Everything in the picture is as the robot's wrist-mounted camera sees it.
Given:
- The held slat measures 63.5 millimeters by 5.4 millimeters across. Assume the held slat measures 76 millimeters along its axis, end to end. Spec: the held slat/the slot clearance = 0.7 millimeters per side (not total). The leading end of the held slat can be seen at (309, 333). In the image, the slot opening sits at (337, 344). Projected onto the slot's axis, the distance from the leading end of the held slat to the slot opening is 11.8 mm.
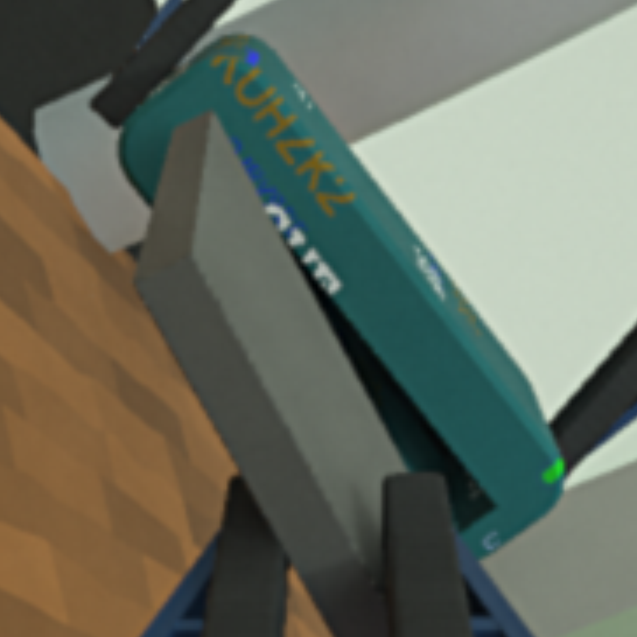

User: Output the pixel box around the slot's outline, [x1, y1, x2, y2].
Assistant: [170, 144, 497, 535]

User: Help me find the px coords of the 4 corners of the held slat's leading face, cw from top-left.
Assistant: (174, 128), (212, 108), (437, 526), (401, 544)

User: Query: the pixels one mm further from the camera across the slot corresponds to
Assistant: 7.0

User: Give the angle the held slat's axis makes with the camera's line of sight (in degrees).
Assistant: 16.8°

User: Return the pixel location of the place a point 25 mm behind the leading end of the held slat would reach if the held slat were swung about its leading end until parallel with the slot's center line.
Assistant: (306, 393)

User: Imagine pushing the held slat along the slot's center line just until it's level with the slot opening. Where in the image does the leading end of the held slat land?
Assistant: (311, 309)

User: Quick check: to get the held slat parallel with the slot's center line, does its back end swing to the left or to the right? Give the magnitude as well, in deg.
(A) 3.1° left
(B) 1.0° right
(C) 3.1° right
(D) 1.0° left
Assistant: A

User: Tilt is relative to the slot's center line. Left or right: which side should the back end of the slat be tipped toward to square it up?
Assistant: Left

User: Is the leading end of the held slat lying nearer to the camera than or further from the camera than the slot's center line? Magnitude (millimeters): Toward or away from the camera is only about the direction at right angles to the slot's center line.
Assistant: nearer, 4.8 mm

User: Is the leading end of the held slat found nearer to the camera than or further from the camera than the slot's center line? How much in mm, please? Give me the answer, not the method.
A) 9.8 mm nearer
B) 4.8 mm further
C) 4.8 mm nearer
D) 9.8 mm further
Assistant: C

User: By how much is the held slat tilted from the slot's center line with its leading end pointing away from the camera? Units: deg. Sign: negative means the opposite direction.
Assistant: -0.7

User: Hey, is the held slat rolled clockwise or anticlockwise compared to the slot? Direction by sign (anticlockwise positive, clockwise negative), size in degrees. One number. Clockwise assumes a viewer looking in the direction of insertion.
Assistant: -10.2

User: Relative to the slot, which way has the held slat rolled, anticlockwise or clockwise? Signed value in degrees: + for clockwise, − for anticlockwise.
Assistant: 10.2

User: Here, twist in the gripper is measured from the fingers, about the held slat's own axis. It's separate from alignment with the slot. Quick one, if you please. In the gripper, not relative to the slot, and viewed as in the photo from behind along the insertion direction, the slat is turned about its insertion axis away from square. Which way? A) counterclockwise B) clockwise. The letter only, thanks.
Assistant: A

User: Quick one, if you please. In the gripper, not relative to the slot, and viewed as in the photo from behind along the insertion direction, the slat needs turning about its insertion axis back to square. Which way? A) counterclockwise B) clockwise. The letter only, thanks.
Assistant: B

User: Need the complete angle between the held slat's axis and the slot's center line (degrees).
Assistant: 3.2°
